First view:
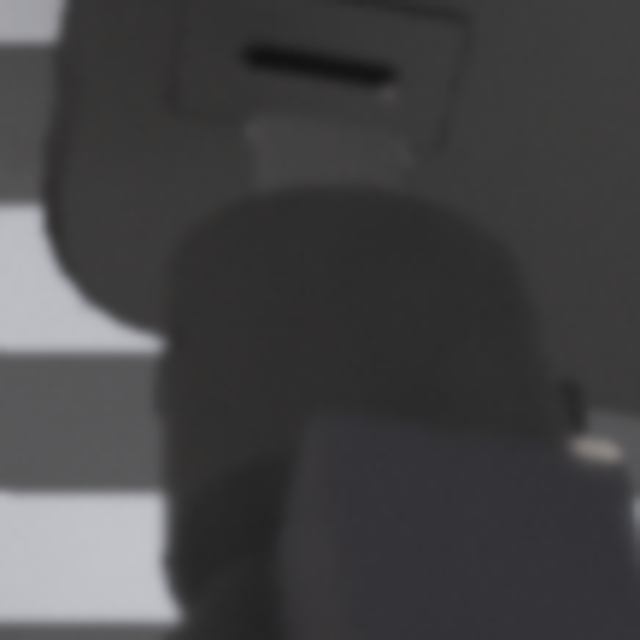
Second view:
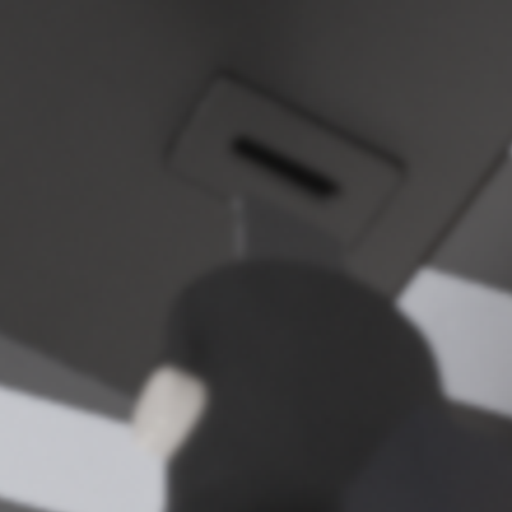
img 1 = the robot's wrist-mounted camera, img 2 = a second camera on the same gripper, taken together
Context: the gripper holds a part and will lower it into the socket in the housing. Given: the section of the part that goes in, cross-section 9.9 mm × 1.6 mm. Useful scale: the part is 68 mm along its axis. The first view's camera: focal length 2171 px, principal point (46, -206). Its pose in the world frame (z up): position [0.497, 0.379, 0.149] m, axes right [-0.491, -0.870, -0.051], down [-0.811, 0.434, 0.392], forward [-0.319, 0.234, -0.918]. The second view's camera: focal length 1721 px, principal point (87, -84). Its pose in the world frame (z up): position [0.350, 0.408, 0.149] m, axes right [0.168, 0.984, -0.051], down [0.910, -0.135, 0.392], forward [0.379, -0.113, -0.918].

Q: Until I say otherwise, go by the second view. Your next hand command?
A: It's lined up and straight, so push it straight in.
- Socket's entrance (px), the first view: (319, 71)
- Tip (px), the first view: (326, 133)
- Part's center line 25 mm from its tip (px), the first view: (359, 388)
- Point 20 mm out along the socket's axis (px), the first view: (341, 247)
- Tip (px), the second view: (289, 221)
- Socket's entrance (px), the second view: (284, 171)
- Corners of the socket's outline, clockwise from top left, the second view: (239, 137), (340, 188), (328, 204), (228, 153)
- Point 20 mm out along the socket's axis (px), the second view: (299, 314)
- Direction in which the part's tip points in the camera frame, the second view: [0.05, -0.39, 0.92]
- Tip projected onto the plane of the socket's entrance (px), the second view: (284, 171)
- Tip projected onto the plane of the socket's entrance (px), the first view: (319, 71)
